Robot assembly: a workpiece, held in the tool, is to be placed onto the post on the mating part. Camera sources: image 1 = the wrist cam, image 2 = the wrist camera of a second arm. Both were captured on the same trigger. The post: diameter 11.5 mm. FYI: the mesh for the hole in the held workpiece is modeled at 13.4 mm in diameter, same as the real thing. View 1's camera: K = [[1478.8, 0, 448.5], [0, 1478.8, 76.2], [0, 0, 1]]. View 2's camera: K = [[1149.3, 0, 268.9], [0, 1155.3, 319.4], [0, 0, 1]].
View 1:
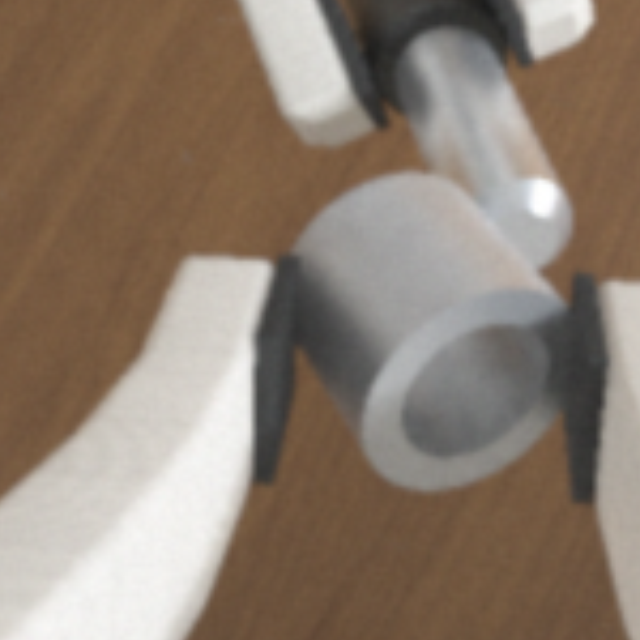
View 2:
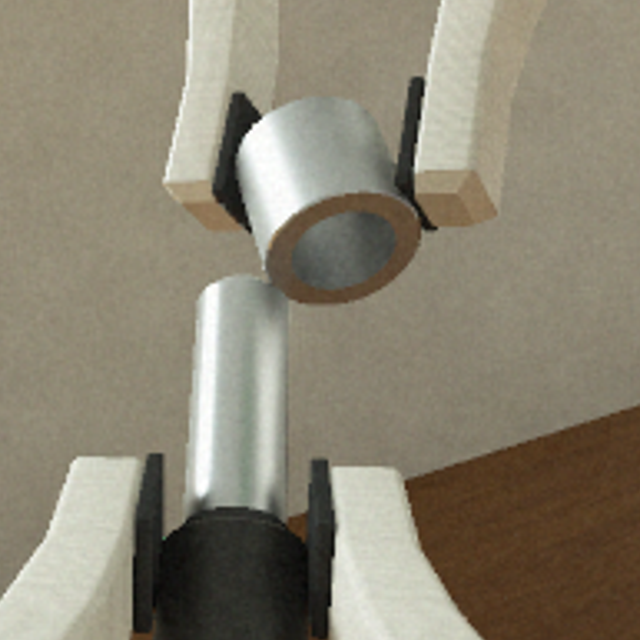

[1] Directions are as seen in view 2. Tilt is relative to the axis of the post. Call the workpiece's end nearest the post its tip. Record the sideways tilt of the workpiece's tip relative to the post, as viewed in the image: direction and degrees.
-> Right, 14°
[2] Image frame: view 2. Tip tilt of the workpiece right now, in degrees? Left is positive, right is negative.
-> -14°
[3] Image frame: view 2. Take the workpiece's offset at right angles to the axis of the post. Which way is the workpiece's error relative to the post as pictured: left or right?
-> Right
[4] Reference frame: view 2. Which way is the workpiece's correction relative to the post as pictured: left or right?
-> Left
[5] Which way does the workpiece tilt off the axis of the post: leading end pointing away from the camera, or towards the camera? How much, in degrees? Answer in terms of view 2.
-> 5 deg towards
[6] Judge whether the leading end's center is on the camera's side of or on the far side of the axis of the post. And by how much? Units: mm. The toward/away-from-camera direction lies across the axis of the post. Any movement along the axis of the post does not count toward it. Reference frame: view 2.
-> 5.2 mm to the camera's side
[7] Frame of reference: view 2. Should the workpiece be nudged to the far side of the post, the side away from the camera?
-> Yes
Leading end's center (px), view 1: (382, 267)
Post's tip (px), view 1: (519, 242)
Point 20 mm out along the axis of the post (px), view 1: (582, 386)
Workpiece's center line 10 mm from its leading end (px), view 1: (432, 334)
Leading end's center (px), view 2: (344, 251)
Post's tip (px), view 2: (244, 293)
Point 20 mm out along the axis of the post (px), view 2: (248, 174)
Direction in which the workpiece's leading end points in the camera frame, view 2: [0.22, 0.74, -0.64]
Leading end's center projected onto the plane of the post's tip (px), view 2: (344, 268)
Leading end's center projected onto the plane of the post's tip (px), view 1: (377, 250)
